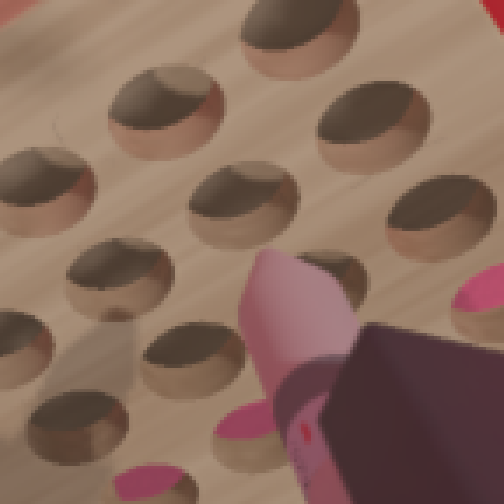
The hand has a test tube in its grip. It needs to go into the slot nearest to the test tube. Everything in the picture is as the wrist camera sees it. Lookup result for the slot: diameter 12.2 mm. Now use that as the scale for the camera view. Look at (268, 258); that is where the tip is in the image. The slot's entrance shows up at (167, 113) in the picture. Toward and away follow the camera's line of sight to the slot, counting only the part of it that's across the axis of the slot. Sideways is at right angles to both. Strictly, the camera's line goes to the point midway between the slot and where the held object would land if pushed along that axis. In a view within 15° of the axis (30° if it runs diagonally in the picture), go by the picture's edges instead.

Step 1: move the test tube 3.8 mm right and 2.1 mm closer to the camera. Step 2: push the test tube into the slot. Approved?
No. That move goes the wrong way. Swing the test tube's back end 8° farther from the camera, pivoting on its tip. Shift the test tube 3.8 mm left and 2.1 mm closer to the camera. Then slide it straight in.
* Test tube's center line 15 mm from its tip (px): (310, 353)
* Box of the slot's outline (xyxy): [108, 64, 225, 161]
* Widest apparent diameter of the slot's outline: 120 px
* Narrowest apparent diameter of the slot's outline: 94 px
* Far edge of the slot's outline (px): (184, 156)
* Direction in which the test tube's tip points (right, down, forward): [-0.02, -0.44, 0.90]
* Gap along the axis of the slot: 22.9 mm
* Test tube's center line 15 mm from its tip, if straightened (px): (315, 371)
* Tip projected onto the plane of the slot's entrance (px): (208, 115)
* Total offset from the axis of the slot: 4.4 mm
